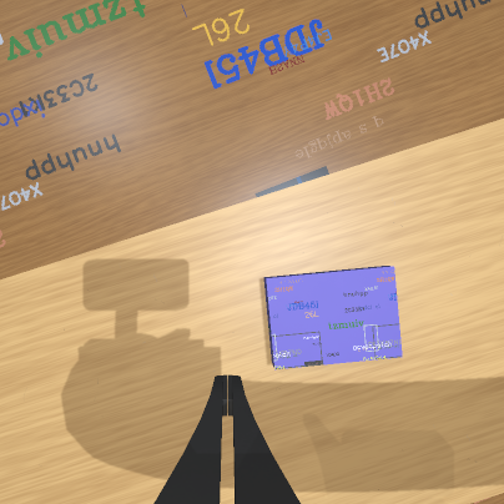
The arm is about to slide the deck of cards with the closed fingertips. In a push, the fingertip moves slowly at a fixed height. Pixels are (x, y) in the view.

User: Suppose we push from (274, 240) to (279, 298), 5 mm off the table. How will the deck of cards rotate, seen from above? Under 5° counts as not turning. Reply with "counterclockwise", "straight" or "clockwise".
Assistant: counterclockwise
